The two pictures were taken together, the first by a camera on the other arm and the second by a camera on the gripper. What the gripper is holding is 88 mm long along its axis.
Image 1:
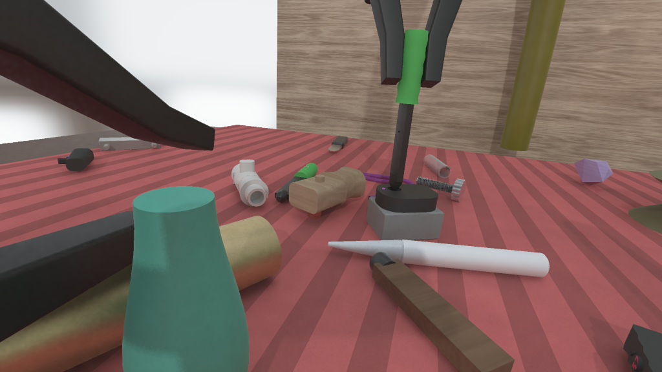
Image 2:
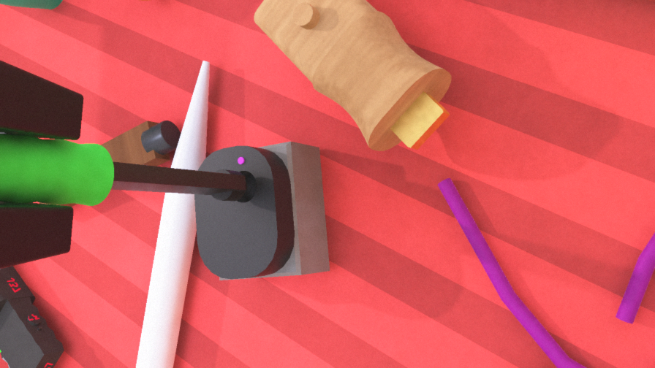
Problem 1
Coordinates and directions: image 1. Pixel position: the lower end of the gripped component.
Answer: (394, 188)
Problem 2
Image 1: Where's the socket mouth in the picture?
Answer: (394, 188)
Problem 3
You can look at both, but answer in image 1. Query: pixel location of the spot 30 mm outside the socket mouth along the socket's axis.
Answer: (401, 140)
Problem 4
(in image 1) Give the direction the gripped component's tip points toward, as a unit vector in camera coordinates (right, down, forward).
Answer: [-0.07, 0.95, 0.32]
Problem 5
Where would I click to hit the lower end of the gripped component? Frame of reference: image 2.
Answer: (242, 186)
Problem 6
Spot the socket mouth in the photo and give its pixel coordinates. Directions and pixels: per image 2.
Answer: (243, 186)
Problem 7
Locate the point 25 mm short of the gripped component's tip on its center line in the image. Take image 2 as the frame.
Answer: (179, 181)
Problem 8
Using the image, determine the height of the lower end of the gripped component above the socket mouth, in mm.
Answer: 0
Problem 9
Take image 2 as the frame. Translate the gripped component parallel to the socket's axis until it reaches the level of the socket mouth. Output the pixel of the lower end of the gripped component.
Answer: (242, 186)
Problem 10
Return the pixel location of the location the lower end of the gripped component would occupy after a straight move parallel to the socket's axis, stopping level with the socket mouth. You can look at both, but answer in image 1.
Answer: (394, 188)
